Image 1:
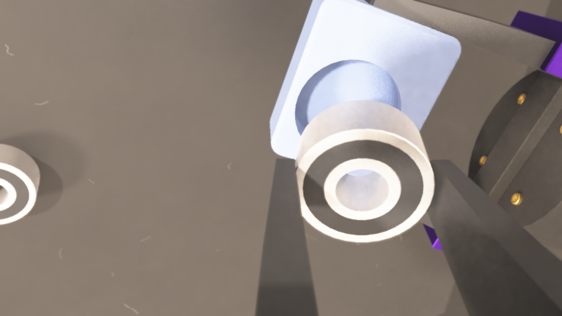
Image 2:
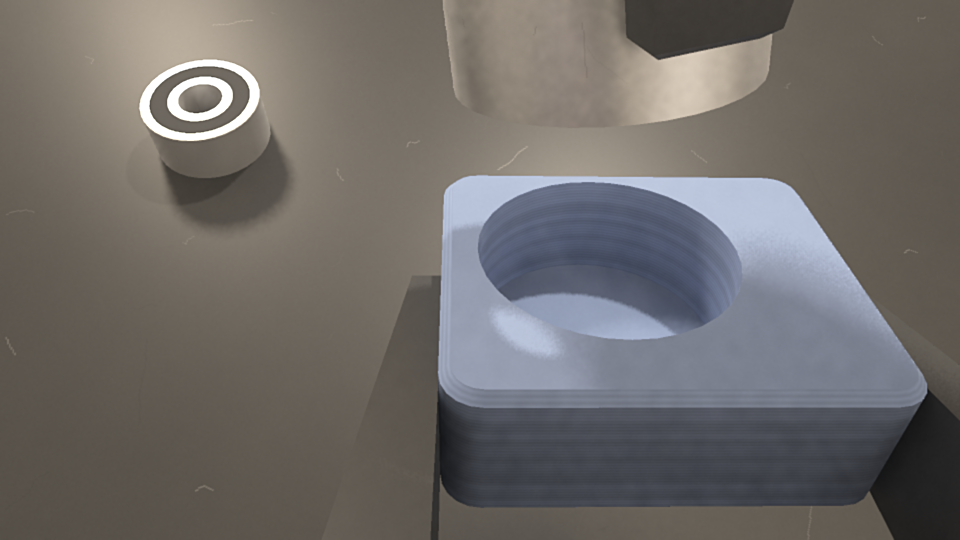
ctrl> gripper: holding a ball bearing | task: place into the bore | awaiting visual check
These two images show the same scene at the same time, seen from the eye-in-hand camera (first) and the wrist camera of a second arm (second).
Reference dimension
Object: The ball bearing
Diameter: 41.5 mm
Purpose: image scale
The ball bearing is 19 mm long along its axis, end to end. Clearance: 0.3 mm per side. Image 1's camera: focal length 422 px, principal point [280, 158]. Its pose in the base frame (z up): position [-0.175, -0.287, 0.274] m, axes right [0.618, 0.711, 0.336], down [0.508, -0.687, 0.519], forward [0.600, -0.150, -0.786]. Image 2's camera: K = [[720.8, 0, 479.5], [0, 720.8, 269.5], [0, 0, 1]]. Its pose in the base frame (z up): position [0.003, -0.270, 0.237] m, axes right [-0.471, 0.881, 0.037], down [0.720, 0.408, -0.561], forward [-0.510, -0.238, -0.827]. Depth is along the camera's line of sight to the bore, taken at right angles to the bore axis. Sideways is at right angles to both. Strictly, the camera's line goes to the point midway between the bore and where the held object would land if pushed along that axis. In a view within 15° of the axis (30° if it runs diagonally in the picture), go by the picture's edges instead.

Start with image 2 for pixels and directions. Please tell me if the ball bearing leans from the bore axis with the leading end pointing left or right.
Right

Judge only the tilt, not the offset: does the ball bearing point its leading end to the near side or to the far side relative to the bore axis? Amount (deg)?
5° to the near side

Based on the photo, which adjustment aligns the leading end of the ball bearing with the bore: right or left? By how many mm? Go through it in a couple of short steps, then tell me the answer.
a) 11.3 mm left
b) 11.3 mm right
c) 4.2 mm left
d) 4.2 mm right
Leading end at [605, 72], bore at [607, 249]
Gap along the axis ≈ 29.8 mm
Pushed straight in, it lands at [581, 248]
Its miss has a component of 26.5 px left
Scale that way ≈ 6.27 px/mm
Offset = 26.5 / 6.27 = 4.2 mm
So: d

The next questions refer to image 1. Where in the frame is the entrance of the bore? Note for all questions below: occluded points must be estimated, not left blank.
[348, 112]

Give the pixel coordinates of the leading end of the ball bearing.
[358, 156]

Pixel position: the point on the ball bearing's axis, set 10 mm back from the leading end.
[360, 173]

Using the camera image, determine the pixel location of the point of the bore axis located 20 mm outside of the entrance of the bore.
[358, 133]

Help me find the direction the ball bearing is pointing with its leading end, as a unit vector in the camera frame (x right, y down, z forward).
[0.11, -0.53, 0.84]

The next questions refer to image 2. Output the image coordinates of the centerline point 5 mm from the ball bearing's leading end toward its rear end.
[604, 34]

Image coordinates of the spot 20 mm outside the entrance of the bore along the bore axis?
[626, 138]

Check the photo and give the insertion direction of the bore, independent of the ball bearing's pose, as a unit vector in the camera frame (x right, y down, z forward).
[-0.02, 0.79, 0.61]

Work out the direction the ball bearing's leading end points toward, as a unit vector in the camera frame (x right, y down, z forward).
[0.11, 0.85, 0.52]

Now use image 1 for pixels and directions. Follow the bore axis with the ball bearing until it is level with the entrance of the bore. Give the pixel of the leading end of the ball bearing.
[343, 121]

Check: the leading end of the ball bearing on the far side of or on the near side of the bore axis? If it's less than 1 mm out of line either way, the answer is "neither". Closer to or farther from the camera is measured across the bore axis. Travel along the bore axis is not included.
Far side

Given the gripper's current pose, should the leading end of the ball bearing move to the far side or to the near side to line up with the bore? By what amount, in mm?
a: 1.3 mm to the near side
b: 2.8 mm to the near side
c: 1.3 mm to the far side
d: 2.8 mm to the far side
b
